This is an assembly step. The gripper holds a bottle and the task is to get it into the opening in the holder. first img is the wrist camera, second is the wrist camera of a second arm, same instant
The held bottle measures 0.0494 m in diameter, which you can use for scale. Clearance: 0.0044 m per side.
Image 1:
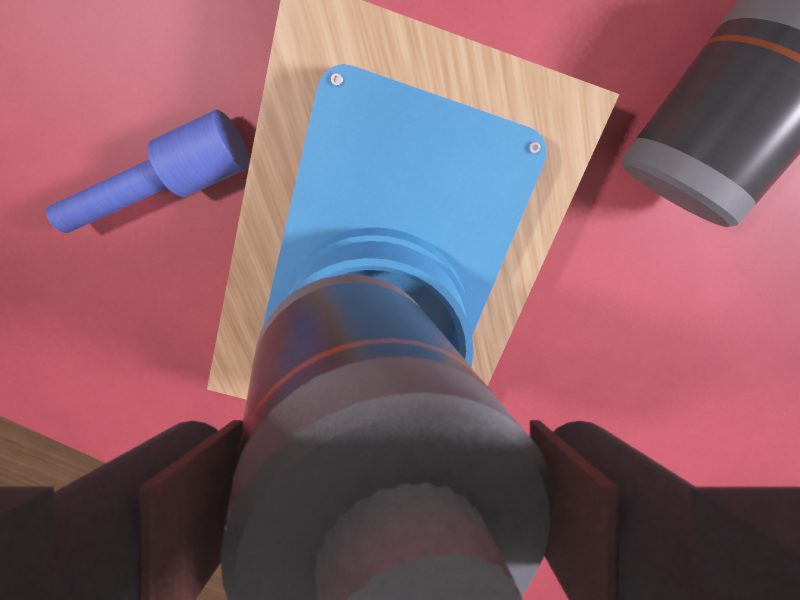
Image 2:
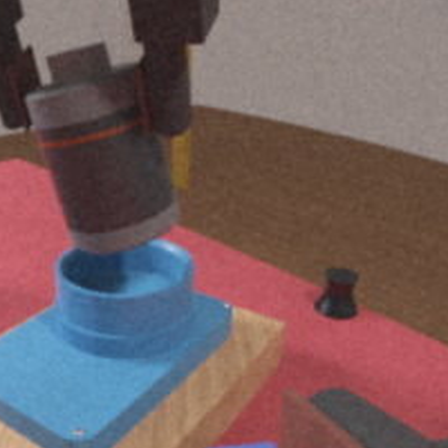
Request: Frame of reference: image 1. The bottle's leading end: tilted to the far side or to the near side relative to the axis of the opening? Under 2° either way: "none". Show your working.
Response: Leading end at x=347, y=359
50 mm back along its center line: x=379, y=472
If it were straight, that would be at x=318, y=497
The difference has a component of 26.6 px to the near side
At about 4.32 px/mm, that's 26.6 / 4.32 = 6.2 mm
Its rear end leans asin(6.2 / 50) = 7° that way, so its leading end points to the far side
So: far side

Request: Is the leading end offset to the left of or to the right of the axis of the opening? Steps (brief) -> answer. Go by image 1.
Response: Leading end at x=347, y=359, opening at x=372, y=355
Gap along the axis ≈ 22.9 mm
Pushed straight in, it lands at x=354, y=323
Its miss has a component of 22.1 px left
Scale that way ≈ 3.07 px/mm
Offset = 22.1 / 3.07 = 7.2 mm
So: left

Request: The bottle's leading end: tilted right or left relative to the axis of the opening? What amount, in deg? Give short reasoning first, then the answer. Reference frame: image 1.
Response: Leading end at x=347, y=359
50 mm back along its center line: x=379, y=472
If it were straight, that would be at x=318, y=497
The difference has a component of 56.0 px right
At about 5.58 px/mm, that's 56.0 / 5.58 = 10.0 mm
Its rear end leans asin(10.0 / 50) = 12° that way, so its leading end points left
So: 12° left

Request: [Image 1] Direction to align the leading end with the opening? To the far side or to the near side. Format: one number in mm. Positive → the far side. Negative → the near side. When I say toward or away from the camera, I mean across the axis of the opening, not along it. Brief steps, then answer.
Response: Image 1: leading end at x=347, y=359, opening at x=372, y=355
Image 2: leading end at x=126, y=228, opening at x=124, y=263
Let g be the gap along the axis, d the offset away from image 1's camera, and s the offset to the right in image 1
s ≈ -7.2 mm
In image 1 it looks 1.8 mm out along the axis: 0.49 g + 0.87 d + 0.04 s = 1.8
In image 2 it looks 15.0 mm out along the axis: 0.9 g + 0.38 d + 0.22 s = 15.0
Solving: g = 22.8 mm, d = -10.5 mm
So: +10.5

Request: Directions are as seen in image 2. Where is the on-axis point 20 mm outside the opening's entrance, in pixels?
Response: x=123, y=224

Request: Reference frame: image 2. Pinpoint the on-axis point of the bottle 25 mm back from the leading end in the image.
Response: x=111, y=176

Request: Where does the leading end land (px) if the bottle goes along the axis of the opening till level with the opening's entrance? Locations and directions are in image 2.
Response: x=127, y=275
